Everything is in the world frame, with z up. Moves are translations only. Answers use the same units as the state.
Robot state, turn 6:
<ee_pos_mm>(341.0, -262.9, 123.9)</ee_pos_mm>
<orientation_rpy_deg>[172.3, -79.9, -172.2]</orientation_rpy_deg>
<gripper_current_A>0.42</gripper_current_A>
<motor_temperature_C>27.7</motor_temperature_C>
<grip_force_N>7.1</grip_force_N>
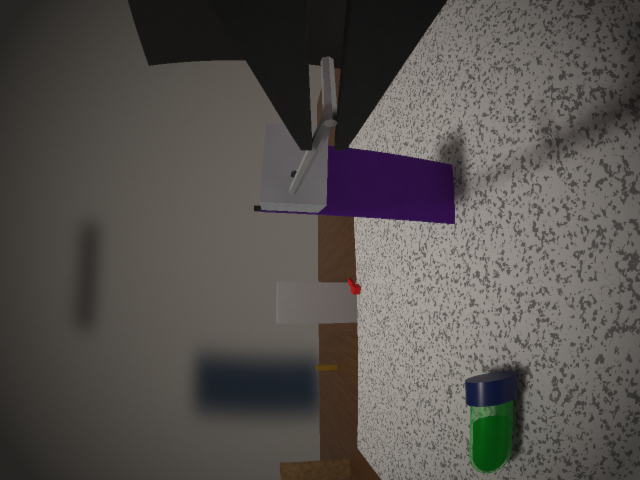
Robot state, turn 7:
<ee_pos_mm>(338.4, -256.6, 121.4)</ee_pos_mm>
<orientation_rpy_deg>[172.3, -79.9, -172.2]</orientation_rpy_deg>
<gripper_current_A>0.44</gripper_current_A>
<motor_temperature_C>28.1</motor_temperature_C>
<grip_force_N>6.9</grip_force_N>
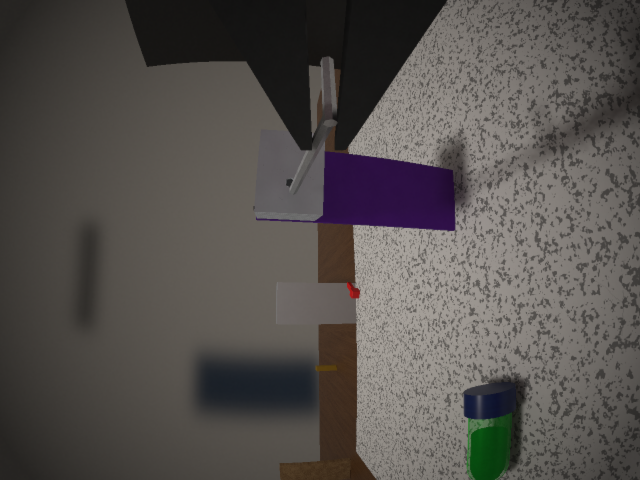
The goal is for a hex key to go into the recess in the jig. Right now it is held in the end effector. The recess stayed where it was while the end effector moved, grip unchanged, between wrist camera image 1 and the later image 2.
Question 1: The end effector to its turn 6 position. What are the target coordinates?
(341.0, -262.9, 123.9)
